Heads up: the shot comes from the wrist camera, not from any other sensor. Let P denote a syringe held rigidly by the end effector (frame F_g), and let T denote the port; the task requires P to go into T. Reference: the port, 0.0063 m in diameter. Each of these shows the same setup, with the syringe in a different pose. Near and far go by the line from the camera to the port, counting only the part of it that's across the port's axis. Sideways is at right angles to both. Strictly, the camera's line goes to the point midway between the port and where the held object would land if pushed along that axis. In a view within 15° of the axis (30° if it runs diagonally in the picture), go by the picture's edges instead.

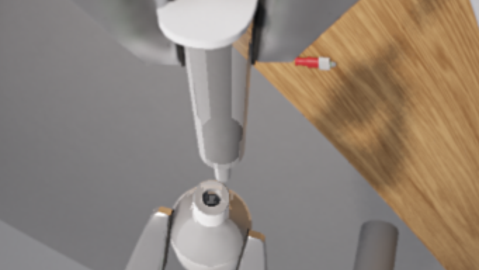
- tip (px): (223, 175)

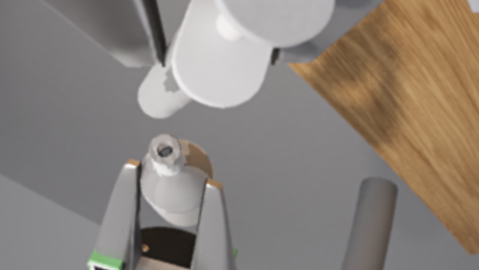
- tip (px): (149, 107)

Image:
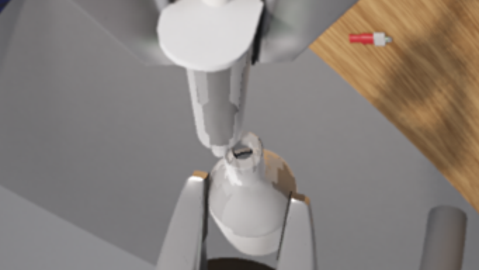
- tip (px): (220, 149)

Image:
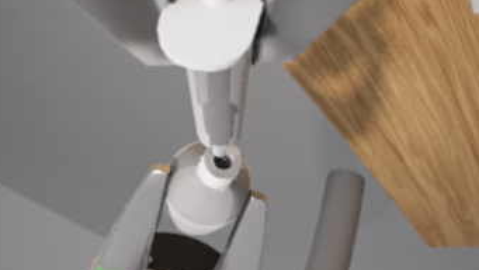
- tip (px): (220, 149)

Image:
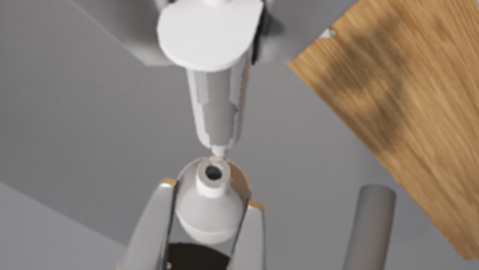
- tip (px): (220, 149)

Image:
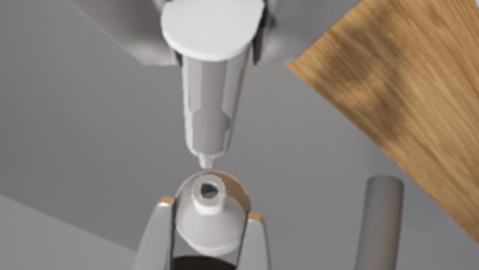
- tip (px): (207, 161)

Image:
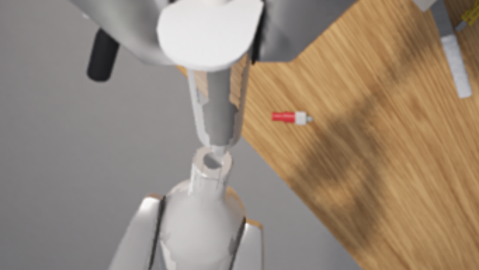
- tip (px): (220, 149)

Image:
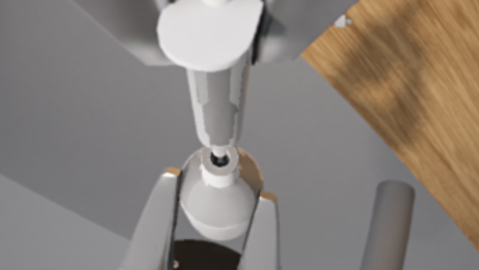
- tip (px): (220, 149)
